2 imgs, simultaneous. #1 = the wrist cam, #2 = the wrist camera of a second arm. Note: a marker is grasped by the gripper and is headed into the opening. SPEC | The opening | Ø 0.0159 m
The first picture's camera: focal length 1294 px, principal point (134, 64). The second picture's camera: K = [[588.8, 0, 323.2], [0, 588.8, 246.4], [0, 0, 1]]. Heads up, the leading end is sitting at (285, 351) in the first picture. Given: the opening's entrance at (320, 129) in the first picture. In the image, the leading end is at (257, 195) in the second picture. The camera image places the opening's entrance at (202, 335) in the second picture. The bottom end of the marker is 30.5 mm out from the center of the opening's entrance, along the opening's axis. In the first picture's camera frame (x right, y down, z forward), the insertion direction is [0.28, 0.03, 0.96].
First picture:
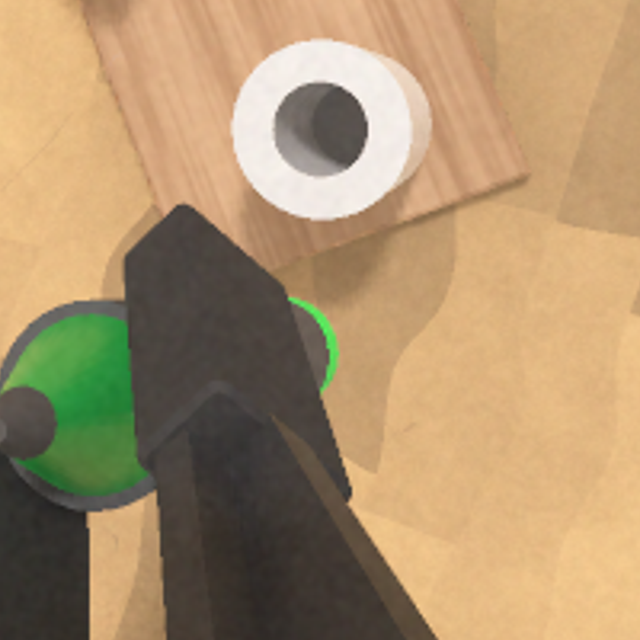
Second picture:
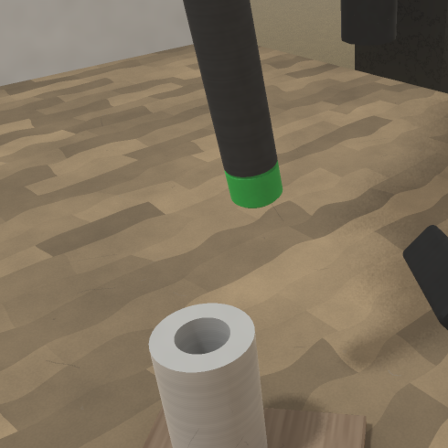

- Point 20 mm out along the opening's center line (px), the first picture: (300, 132)
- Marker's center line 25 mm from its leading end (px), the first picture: (253, 360)
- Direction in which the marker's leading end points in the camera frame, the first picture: [0.27, 0.17, 0.95]
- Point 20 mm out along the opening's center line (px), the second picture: (192, 277)
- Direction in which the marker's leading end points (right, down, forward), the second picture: [0.10, 0.77, 0.63]
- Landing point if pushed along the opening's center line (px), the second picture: (265, 279)
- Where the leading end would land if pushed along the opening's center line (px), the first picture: (317, 316)
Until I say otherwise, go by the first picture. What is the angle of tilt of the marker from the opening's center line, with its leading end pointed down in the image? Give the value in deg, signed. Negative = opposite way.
8
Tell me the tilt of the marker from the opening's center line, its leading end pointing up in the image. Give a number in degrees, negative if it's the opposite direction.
-8
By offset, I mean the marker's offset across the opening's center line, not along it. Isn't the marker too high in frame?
No
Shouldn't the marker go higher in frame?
Yes
